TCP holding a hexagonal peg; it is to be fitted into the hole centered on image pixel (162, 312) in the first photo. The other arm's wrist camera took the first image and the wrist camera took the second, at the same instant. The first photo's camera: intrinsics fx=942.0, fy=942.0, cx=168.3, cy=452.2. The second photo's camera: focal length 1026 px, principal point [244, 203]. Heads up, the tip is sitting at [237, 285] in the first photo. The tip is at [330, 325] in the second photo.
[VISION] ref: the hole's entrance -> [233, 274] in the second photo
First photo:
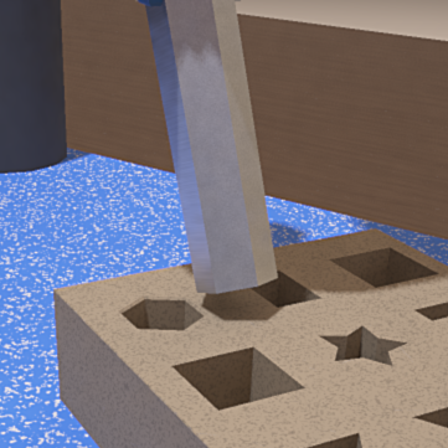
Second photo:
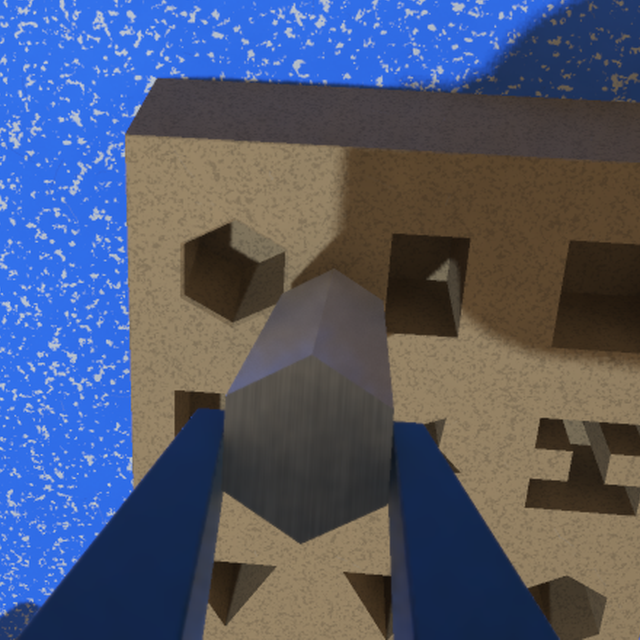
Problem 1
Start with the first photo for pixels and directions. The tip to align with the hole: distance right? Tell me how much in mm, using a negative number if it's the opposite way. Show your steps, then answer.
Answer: Tip at [237, 285], hole at [162, 312]
Gap along the axis ≈ 8.6 mm
Pushed straight in, it lands at [235, 308]
Its miss has a component of 72.9 px right
Scale that way ≈ 2.88 px/mm
Offset = 72.9 / 2.88 = 25.3 mm
Answer: -25.3
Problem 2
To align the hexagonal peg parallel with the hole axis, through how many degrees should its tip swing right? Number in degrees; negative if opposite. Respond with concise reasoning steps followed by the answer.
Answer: Tip at [237, 285]
50 mm back along its center line: [211, 134]
If it were straight, that would be at [245, 137]
The difference has a component of 32.2 px left
At about 3.11 px/mm, that's 32.2 / 3.11 = 10.4 mm
Its back end leans asin(10.4 / 50) = 12° that way, so its tip points right
Answer: -12
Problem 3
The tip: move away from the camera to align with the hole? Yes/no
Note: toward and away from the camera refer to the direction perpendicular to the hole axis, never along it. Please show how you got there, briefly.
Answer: The first photo: tip at [237, 285], hole at [162, 312]
The second photo: tip at [330, 325], hole at [233, 274]
Let g be the gap along the axis, d the offset away from the first photo's camera, and s the offset to the right in the first photo
s ≈ 25.3 mm
In the first photo it looks 9.6 mm out along the axis: 0.91 g + 0.42 d - 0.02 s = 9.6
In the second photo it looks 7.4 mm out along the axis: 0.48 g - 0.83 d + 0.3 s = 7.4
Solving: g = 8.7 mm, d = 5.3 mm
Answer: no
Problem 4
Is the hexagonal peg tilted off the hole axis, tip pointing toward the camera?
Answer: yes
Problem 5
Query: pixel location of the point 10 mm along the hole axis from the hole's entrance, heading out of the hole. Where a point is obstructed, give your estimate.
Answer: [162, 285]
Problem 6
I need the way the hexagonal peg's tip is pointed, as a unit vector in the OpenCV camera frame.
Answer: [0.19, 0.94, 0.28]
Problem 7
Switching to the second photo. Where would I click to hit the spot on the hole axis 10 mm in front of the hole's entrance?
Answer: [229, 293]
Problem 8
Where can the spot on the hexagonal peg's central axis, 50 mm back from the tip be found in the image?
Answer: [321, 371]
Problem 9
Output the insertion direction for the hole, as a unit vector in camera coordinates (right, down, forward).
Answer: [0.09, -0.40, 0.91]
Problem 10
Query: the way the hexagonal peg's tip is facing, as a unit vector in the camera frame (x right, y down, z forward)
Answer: [0.12, -0.06, 0.99]
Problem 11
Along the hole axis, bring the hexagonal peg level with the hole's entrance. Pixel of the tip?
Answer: [331, 308]
